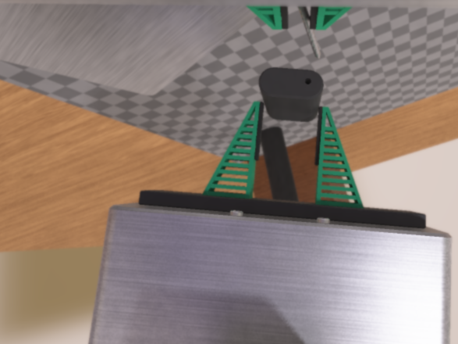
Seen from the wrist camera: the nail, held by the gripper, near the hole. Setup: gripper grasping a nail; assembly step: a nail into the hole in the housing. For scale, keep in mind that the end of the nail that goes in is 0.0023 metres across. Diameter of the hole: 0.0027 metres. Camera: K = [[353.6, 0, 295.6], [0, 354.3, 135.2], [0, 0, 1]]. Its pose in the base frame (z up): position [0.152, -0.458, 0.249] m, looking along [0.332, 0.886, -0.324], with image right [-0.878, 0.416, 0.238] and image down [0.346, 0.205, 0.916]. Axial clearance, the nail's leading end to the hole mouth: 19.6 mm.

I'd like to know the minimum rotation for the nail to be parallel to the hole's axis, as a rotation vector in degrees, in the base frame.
[-7, 1, -11]
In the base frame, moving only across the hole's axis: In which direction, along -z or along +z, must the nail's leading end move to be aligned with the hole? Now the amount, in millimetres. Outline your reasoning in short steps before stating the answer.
Move right ≈ -3.0 mm, along [-0.84, 0.41, 0.35]
Move to the far side ≈ -1.3 mm, along [-0.37, 0.03, -0.93]
z: -3.0 × 0.35 + -1.3 × -0.93 = 0.2 mm
Answer: +z, 0.2 mm
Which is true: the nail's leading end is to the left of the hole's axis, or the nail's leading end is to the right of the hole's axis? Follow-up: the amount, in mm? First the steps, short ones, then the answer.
Tip at (318, 58), hole at (308, 81)
Gap along the axis ≈ 19.6 mm
Pushed straight in, it lands at (315, 79)
Its miss has a component of 7.6 px right
Scale that way ≈ 2.49 px/mm
Offset = 7.6 / 2.49 = 3.1 mm
Answer: Right, 3.1 mm
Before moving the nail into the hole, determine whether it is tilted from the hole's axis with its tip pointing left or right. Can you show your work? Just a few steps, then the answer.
Tip at (318, 58)
20 mm back along its center line: (308, 26)
If it were straight, that would be at (323, 30)
The difference has a component of 14.8 px left
At about 3.4 px/mm, that's 14.8 / 3.4 = 4.4 mm
Its back end leans asin(4.4 / 20) = 13° that way, so its tip points right
Answer: Right
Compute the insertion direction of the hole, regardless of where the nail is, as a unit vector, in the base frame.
[0.39, 0.91, -0.13]
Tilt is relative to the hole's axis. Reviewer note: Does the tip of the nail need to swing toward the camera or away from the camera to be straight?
The tip needs to swing 3° away from the camera.
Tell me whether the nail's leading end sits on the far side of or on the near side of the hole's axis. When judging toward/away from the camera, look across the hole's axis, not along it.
Far side
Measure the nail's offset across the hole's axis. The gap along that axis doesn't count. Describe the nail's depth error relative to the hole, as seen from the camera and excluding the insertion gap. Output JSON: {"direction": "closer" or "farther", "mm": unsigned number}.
{"direction": "farther", "mm": 1.3}
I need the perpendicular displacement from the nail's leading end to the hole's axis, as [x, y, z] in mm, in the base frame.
[3.0, -1.3, 0.1]
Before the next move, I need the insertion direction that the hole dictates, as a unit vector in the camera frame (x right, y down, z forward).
[0.00, 0.20, 0.98]
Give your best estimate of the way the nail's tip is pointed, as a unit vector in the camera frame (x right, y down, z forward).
[0.21, 0.27, 0.94]
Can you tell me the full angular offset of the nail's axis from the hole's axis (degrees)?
13 degrees
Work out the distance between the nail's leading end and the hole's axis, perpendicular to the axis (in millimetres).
3.3 mm
